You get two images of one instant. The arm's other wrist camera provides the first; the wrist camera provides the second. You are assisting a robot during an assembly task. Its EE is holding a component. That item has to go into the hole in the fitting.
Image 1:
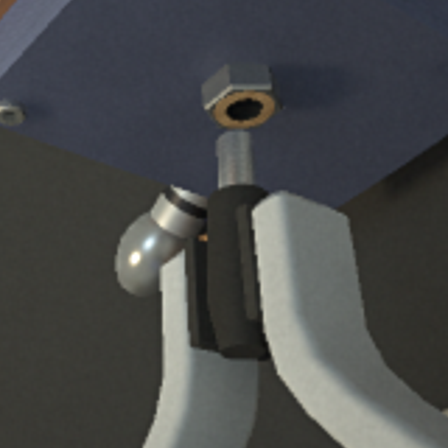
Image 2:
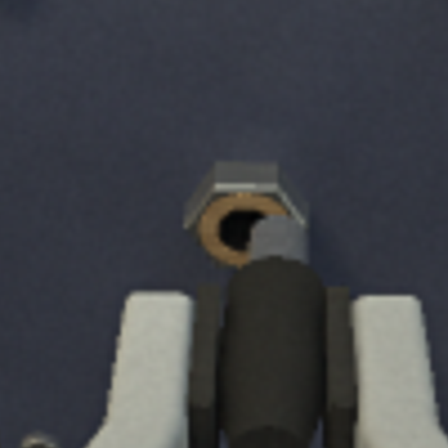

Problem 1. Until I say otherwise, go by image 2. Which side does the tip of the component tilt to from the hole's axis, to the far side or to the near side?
Far side
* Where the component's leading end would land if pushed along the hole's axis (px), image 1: [228, 86]
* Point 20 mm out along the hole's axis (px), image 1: [258, 219]
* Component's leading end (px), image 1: [235, 136]
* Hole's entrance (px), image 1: [244, 109]
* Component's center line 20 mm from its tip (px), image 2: [273, 352]
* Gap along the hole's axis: 9.4 mm
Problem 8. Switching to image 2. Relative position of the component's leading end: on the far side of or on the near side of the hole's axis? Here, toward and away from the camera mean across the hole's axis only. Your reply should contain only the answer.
Near side
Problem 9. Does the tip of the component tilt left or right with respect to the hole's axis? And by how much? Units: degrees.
1° right
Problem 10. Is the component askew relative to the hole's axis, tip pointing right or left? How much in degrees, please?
1° right
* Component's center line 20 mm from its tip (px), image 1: [240, 257]
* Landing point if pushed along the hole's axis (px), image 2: [279, 183]
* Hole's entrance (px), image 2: [246, 230]
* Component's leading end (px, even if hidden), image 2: [278, 234]
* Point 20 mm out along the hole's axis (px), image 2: [241, 347]
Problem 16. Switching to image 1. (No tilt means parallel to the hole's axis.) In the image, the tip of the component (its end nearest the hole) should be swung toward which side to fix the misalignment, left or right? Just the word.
left
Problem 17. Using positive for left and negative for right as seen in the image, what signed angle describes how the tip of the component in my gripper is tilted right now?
-3°
